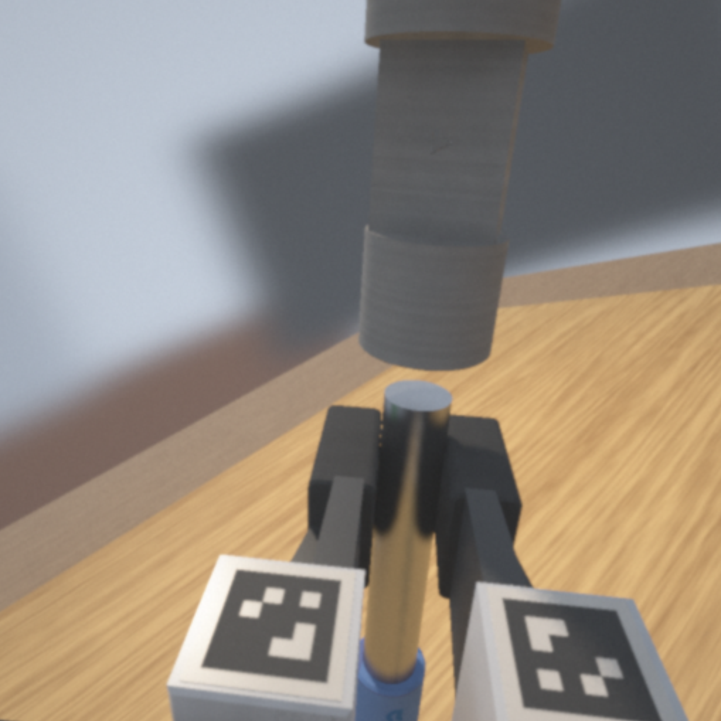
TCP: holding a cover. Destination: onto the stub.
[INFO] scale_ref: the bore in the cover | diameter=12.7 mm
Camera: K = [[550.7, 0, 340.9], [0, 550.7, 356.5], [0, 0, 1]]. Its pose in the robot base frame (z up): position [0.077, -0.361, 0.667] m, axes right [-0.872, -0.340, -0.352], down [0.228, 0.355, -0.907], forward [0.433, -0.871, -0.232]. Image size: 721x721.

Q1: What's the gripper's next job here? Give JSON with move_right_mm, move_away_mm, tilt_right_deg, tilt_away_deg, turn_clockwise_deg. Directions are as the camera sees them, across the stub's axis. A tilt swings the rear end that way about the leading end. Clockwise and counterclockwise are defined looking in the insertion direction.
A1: {"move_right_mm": 0.0, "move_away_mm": 0.0, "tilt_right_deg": 0, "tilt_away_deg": 0, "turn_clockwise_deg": 0}
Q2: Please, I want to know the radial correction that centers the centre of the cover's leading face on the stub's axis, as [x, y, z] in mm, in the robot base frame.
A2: [0.0, 0.0, 0.0]
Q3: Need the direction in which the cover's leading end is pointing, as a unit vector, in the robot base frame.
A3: [0.42, 0.00, -0.91]
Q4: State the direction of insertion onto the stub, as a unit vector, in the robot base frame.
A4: [0.42, 0.00, -0.91]
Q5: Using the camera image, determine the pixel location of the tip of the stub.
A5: x=418, y=394
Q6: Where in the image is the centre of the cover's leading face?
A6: x=423, y=344
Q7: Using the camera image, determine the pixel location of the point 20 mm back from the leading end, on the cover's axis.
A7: x=436, y=223
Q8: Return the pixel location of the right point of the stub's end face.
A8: x=452, y=398
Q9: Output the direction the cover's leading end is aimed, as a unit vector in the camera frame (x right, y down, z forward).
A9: [-0.04, 0.92, 0.39]
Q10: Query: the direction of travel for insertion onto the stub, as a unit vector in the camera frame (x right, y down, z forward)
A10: [-0.04, 0.92, 0.39]
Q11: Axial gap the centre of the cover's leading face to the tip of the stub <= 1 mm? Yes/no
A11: no
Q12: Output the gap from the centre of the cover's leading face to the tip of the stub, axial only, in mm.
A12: 9.3
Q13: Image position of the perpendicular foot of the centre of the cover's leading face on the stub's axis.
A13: x=423, y=344
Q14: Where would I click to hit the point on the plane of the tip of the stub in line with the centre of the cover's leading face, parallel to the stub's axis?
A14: x=418, y=394
